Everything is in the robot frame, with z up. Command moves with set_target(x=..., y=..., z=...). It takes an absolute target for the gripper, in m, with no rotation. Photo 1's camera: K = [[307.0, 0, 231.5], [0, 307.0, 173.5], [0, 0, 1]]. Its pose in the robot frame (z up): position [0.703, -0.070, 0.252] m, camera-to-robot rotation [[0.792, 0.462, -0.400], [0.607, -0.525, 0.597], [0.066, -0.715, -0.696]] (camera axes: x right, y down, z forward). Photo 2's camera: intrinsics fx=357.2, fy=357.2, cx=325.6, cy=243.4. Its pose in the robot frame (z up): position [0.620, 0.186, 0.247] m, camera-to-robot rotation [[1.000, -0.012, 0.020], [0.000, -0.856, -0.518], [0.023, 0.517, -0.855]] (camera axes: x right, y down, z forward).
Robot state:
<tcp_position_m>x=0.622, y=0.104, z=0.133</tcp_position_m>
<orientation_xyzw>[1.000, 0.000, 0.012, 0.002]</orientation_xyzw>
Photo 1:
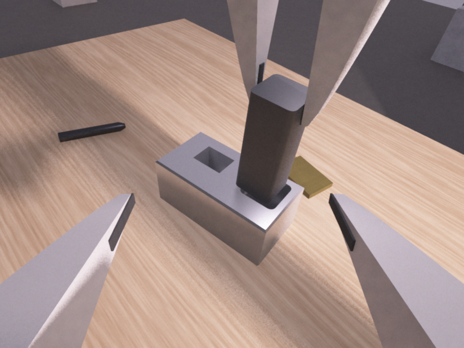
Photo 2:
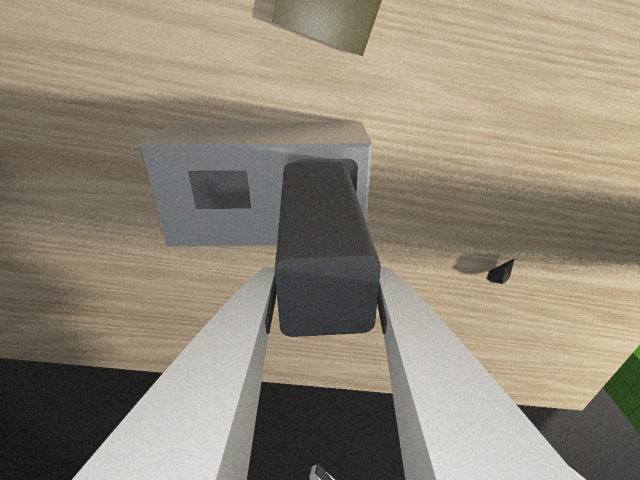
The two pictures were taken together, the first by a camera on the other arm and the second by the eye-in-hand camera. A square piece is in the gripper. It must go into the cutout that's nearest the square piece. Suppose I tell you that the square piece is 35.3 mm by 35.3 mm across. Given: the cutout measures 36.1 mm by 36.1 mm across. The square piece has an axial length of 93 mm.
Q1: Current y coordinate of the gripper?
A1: 0.104

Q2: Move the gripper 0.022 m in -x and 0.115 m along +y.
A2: set_target(x=0.600, y=0.219, z=0.133)
